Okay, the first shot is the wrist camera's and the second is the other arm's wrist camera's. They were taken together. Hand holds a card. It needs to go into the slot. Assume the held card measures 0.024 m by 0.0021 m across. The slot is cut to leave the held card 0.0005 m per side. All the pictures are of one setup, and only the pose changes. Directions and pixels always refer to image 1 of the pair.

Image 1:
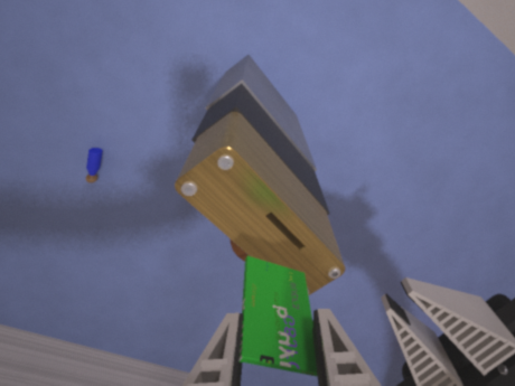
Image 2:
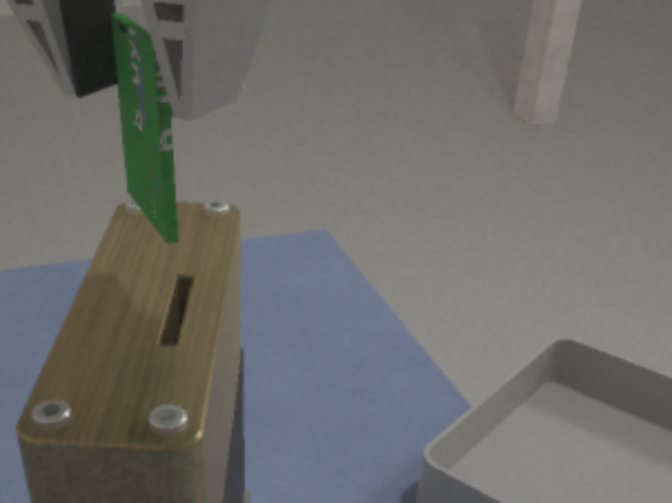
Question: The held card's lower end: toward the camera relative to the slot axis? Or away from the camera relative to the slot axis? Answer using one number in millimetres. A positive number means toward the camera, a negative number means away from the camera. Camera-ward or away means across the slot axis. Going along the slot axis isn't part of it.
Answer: 1
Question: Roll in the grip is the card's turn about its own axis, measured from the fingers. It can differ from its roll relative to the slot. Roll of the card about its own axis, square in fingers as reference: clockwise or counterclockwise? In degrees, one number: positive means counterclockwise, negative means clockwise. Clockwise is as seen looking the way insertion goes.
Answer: -27
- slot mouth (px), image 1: [285, 232]

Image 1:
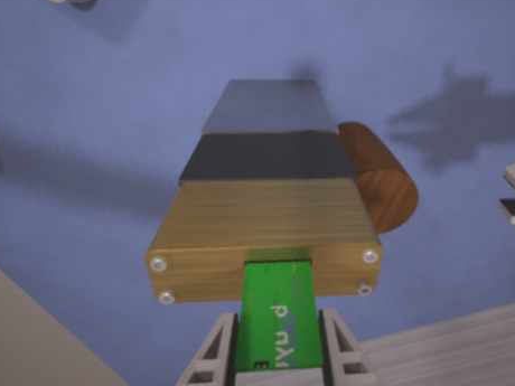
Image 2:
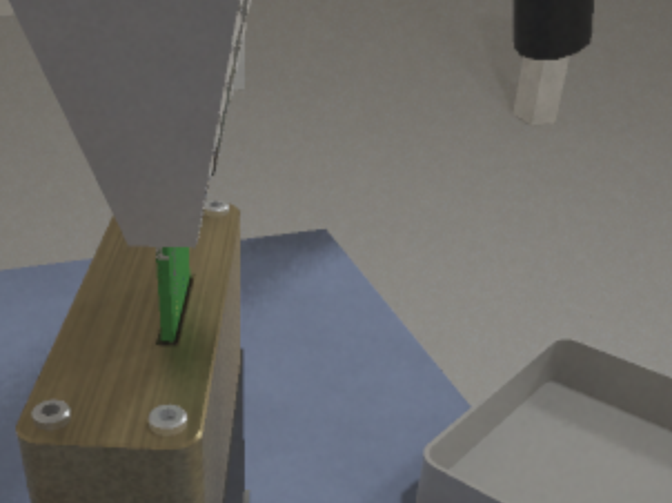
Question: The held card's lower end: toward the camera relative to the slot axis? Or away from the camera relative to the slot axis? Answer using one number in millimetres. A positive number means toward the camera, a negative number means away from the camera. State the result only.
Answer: 0
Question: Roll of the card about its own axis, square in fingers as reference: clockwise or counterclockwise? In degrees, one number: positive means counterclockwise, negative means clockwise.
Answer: 0
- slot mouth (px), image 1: [278, 263]

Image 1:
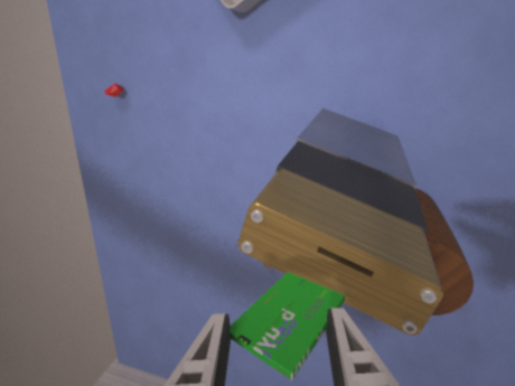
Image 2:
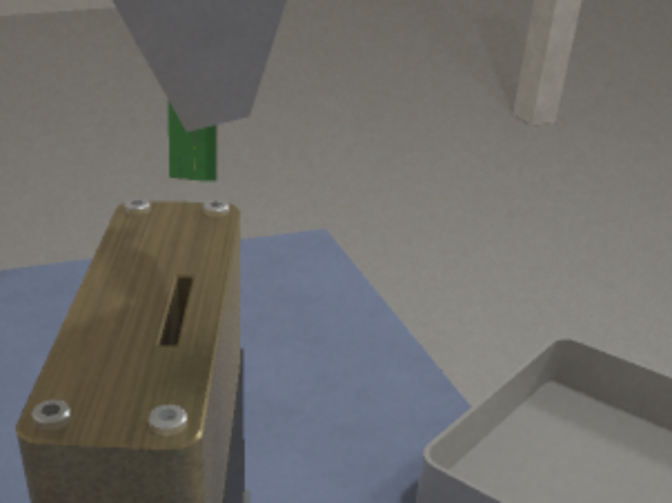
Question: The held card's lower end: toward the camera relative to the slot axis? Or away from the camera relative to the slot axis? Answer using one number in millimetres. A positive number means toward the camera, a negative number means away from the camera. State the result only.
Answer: 4
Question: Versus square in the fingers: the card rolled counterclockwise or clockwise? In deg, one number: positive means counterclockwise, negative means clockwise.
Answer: 3
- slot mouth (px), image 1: [344, 262]

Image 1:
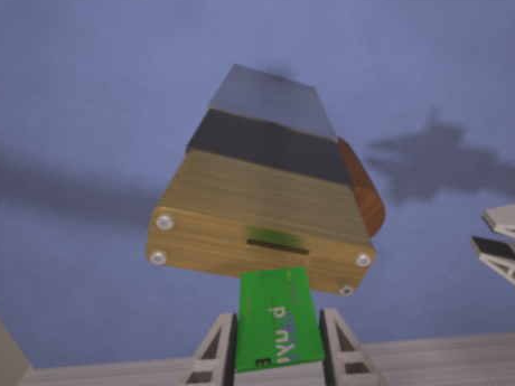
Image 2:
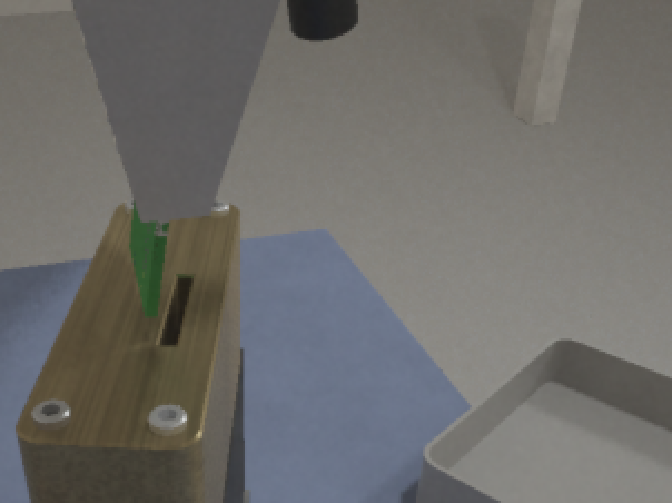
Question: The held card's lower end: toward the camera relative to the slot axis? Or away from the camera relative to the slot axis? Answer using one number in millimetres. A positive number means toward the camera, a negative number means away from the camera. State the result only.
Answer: -6
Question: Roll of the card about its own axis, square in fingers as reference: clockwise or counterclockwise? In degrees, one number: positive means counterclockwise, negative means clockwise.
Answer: 0
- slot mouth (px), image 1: [278, 248]

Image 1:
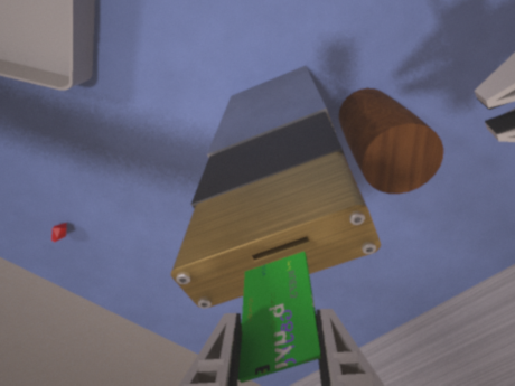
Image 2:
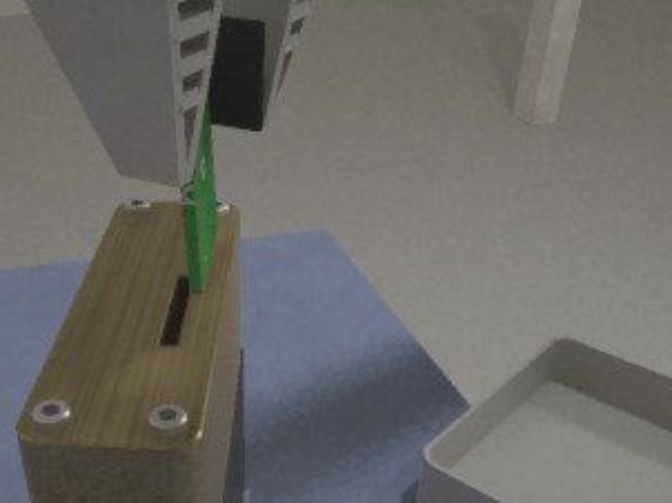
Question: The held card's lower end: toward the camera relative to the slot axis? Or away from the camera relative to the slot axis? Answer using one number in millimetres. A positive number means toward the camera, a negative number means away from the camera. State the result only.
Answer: 5
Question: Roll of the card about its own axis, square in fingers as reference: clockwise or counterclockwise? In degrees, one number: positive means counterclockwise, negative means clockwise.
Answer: 22
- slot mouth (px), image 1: [280, 249]

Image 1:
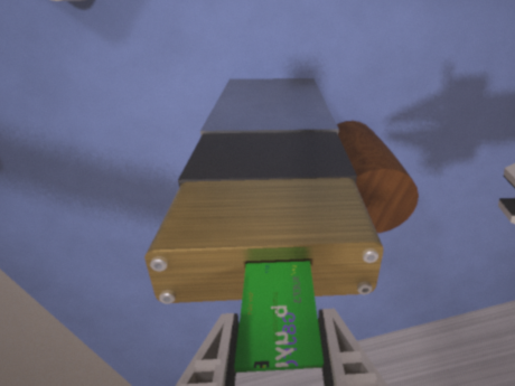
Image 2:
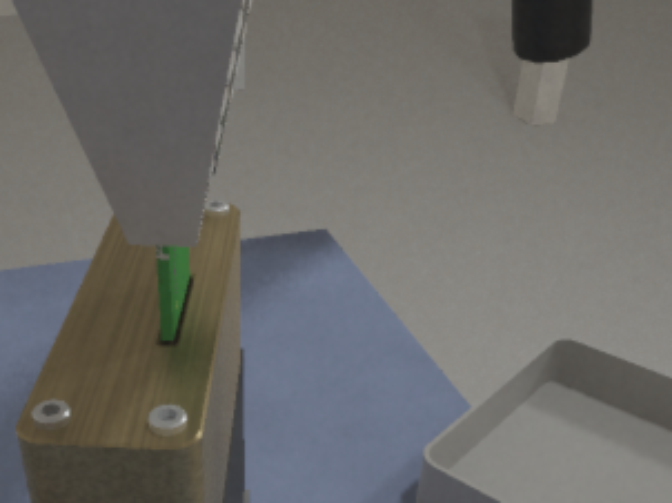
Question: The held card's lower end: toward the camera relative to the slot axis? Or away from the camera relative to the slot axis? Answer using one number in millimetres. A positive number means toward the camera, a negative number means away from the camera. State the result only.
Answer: 0
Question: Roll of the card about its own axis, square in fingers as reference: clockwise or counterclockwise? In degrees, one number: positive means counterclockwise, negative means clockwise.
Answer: 0
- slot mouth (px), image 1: [278, 263]
